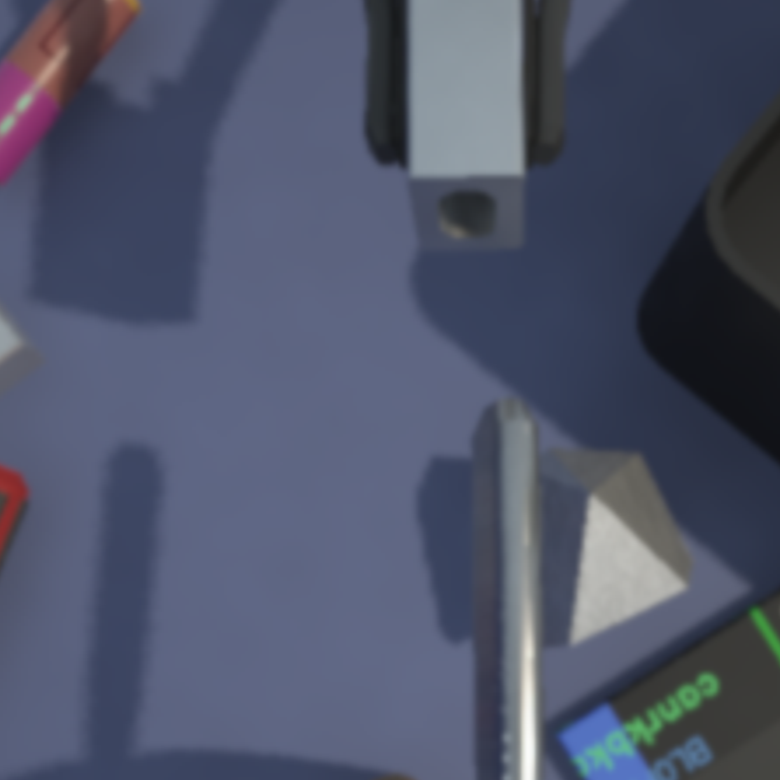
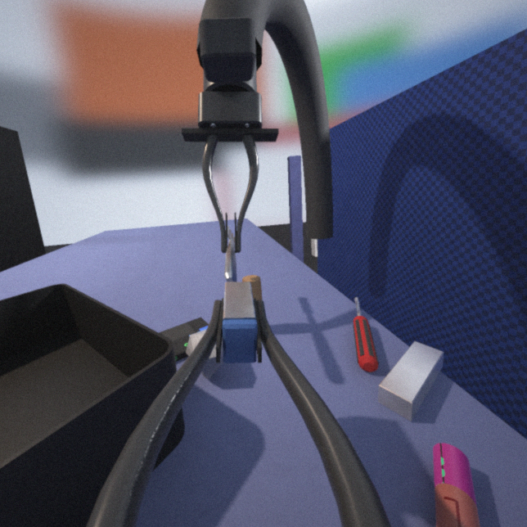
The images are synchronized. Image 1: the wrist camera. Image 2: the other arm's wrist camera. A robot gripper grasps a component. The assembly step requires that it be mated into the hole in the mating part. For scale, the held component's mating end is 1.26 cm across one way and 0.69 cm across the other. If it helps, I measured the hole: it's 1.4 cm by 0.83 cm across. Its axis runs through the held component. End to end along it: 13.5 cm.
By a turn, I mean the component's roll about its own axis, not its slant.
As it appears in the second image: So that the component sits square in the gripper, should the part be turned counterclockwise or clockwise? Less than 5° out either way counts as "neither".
clockwise
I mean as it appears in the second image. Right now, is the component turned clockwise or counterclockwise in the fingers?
counterclockwise
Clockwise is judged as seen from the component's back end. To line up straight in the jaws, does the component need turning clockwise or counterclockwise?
counterclockwise
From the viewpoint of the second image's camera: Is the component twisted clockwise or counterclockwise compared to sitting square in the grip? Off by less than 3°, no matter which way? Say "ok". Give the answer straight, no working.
counterclockwise
